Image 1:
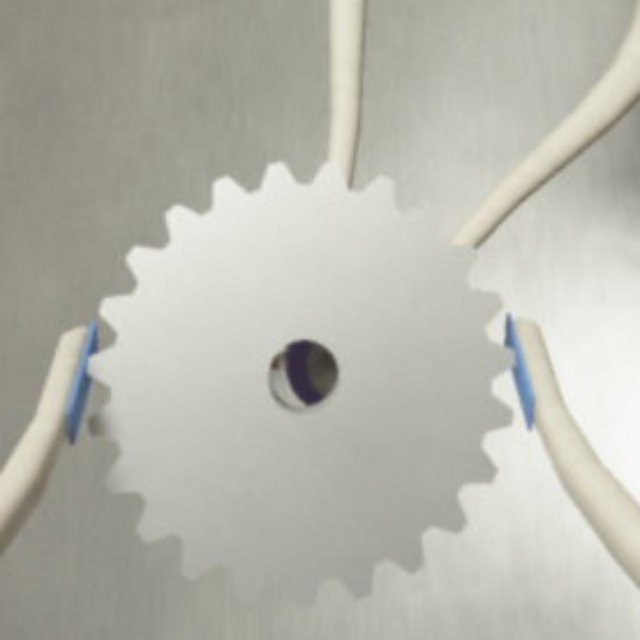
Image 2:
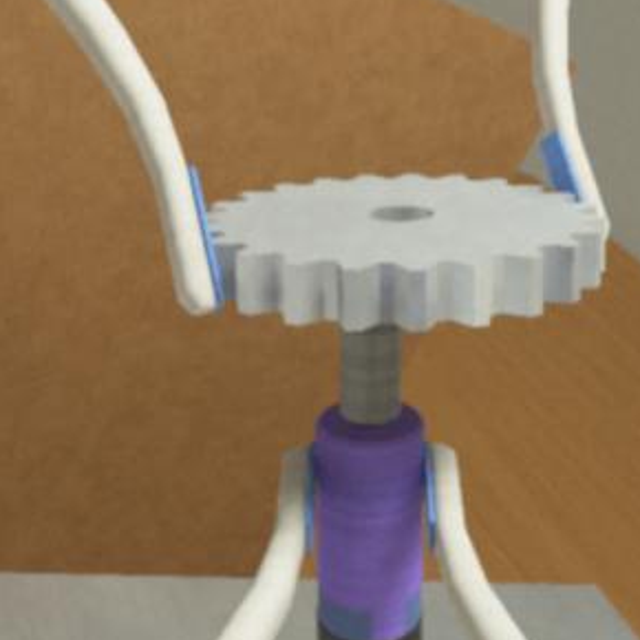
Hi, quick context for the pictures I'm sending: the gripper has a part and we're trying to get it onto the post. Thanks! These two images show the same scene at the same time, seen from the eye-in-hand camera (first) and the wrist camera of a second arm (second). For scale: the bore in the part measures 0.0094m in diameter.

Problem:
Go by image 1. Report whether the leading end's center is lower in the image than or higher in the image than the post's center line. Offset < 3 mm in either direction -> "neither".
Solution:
neither

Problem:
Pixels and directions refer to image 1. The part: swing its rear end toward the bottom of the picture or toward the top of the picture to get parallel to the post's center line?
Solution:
Up

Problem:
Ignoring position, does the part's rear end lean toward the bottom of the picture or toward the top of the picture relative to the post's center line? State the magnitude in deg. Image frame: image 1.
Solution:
3° down
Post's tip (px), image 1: (337, 367)
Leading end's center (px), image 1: (303, 371)
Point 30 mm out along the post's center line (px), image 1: (344, 379)
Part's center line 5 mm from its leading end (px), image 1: (303, 374)
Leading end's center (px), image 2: (401, 264)
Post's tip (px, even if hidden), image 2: (370, 315)
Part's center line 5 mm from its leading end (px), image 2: (400, 229)
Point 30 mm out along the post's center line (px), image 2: (371, 103)
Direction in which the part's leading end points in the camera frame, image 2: [0.01, 0.98, 0.19]
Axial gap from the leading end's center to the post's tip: 0.007 m
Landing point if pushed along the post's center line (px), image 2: (400, 309)
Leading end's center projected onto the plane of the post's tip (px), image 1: (303, 368)

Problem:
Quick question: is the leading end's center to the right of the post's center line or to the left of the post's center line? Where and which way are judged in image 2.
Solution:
Right

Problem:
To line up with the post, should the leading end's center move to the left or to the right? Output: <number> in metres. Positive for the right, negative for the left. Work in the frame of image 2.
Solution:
-0.004

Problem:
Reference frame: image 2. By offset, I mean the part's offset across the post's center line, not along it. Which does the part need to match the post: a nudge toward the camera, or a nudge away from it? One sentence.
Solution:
It needs a nudge toward the camera.

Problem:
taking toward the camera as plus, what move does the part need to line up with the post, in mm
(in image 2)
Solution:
+2 mm
